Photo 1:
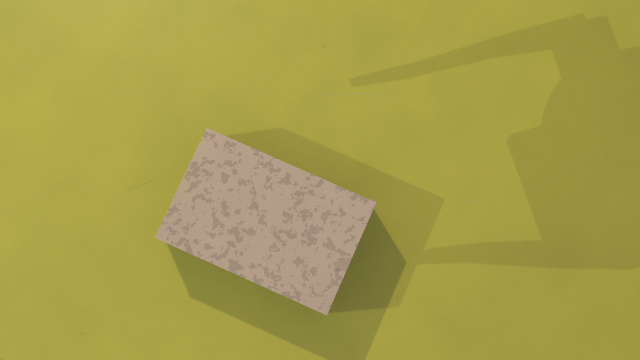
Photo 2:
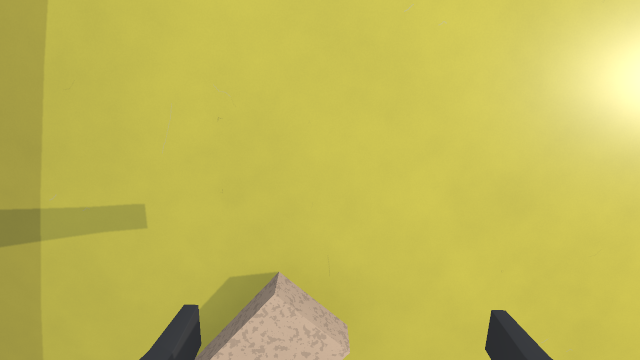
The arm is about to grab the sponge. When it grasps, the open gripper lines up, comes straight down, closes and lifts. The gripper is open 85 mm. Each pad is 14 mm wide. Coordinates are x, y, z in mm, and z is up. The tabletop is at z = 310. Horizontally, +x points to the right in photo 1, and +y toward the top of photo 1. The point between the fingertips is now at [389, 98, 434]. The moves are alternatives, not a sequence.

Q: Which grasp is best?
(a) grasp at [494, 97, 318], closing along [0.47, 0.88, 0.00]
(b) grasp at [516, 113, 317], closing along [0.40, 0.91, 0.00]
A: (a)

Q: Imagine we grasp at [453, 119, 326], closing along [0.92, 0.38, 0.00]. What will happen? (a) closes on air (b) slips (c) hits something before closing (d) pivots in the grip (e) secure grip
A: b

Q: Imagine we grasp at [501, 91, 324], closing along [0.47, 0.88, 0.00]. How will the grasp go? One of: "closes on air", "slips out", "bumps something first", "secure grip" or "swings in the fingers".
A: secure grip

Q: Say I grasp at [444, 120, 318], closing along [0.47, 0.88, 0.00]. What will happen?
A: The fingers miss it, and close on air.

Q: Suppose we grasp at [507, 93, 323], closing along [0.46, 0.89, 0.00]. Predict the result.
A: It's held firmly, and lifts cleanly.

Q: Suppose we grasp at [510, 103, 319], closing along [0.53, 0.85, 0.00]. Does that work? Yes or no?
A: No

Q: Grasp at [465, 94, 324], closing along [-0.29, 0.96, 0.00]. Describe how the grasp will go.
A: It slips out as the fingers close.

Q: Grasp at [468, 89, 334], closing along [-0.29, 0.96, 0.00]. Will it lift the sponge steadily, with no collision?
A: No.

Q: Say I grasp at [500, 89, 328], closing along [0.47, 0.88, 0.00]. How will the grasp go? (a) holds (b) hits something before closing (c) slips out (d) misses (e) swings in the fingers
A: a

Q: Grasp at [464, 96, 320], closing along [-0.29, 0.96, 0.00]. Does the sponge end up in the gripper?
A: No.

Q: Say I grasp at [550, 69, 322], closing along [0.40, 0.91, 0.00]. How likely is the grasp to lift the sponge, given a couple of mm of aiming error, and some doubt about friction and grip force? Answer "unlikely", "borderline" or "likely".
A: borderline

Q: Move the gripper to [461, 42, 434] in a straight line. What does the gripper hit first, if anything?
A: Nothing

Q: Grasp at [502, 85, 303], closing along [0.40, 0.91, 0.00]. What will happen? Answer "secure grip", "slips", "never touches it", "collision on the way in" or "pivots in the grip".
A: collision on the way in
